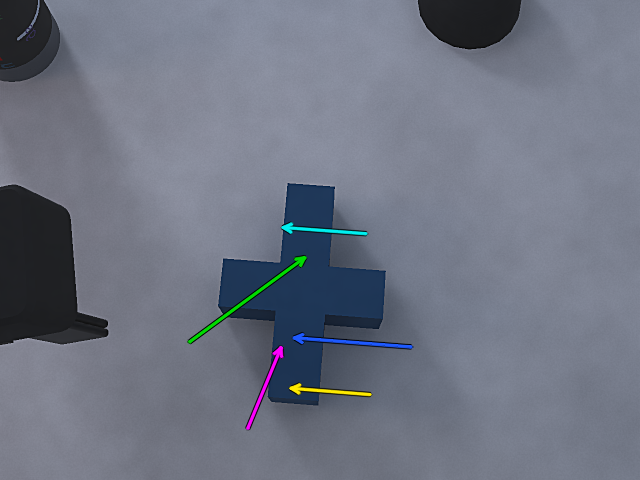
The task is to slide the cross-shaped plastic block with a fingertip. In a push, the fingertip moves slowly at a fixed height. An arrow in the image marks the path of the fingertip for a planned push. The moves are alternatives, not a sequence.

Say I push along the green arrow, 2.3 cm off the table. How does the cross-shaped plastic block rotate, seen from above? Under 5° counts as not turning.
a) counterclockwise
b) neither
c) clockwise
c

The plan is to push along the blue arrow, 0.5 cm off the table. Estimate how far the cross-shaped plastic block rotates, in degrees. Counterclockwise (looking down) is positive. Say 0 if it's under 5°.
-24

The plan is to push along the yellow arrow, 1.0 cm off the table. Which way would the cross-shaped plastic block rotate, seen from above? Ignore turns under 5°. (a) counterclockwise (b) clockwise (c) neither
b
